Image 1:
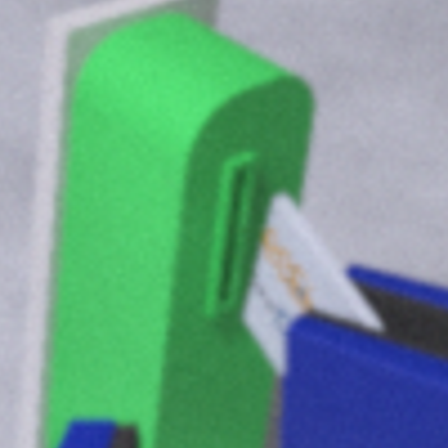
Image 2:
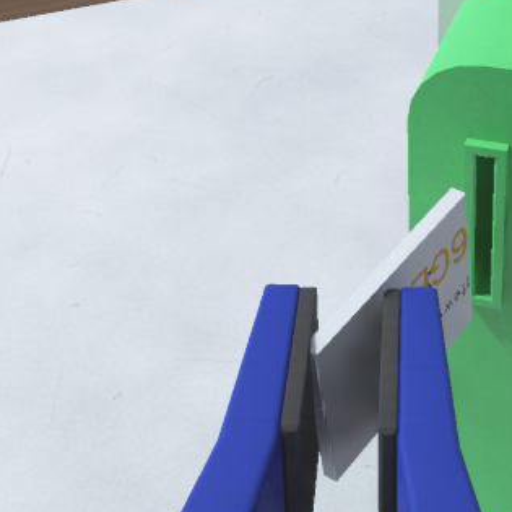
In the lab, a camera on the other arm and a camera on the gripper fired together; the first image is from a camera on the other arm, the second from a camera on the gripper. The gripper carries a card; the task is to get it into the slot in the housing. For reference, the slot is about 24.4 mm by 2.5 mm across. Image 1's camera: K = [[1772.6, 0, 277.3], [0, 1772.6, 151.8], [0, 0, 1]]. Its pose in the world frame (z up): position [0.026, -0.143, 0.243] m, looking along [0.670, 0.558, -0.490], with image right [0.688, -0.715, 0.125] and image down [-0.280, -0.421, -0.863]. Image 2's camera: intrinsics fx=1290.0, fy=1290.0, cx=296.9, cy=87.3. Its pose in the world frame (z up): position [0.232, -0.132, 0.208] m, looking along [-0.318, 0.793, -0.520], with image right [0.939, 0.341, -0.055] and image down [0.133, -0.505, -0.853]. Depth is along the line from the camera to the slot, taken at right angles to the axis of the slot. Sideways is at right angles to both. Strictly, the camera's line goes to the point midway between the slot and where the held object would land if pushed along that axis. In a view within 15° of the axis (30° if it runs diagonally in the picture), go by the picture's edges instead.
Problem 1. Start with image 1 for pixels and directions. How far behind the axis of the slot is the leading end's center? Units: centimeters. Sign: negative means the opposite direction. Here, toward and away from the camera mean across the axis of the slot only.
-0.14

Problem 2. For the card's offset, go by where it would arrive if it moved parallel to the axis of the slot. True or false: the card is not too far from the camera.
True

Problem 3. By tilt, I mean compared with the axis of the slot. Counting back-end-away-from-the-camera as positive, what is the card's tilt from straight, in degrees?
-10.1 degrees

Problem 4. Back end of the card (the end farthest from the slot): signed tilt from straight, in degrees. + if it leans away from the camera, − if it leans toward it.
-10.1°

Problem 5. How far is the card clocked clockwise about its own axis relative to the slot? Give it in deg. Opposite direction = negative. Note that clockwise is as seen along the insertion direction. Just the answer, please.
0.0

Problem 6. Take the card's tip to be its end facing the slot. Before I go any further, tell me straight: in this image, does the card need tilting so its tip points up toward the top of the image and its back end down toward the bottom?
No

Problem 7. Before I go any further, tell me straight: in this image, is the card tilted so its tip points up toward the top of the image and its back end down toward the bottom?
Yes
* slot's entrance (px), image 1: [234, 238]
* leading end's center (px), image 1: [264, 257]
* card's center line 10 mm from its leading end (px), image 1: [293, 299]
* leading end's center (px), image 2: [463, 255]
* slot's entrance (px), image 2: [483, 230]
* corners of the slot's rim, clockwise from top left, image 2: [475, 156], [494, 159], [490, 299], [473, 296]
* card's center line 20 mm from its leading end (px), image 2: [377, 353]
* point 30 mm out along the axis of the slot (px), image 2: [426, 377]
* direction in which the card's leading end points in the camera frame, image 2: [0.61, -0.54, 0.58]
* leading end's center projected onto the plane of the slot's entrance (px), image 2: [475, 223]
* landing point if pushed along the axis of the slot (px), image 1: [230, 235]
